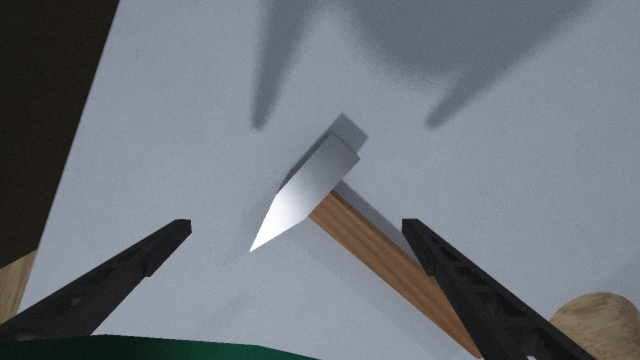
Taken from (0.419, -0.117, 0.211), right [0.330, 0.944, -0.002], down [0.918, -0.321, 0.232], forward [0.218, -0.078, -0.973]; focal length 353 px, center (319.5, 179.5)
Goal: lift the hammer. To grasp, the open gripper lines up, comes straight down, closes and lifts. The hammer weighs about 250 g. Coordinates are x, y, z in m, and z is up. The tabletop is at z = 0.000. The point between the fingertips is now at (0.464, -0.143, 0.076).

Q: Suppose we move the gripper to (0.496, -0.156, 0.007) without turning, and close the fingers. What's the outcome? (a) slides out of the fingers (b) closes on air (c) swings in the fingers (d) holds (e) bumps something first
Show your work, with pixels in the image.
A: Open fingertips: (233, 238) and (371, 238)
Their height above the table: 0.007 m
Way in: a finger hits the hammer at (373, 248).
Answer: e

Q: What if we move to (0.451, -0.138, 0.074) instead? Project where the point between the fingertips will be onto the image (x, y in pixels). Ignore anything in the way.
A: (298, 191)
